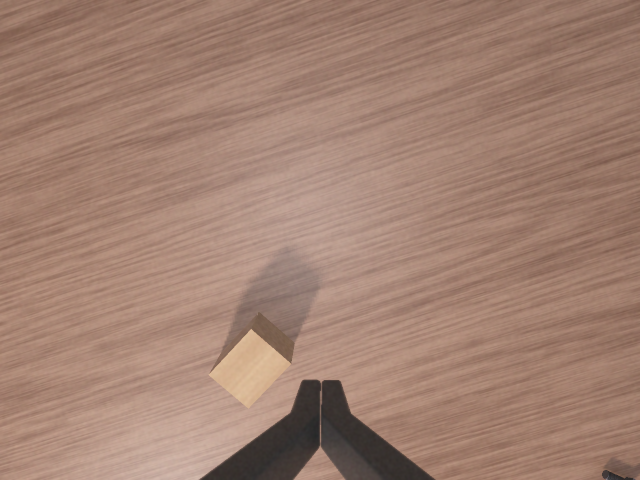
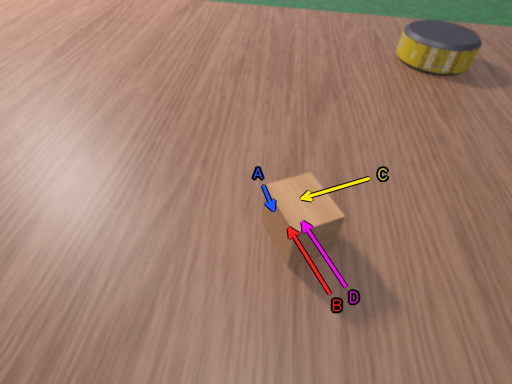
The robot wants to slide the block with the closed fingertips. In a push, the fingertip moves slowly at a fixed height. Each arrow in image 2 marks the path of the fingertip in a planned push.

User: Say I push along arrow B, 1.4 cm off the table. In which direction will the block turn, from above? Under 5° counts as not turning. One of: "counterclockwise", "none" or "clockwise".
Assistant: clockwise
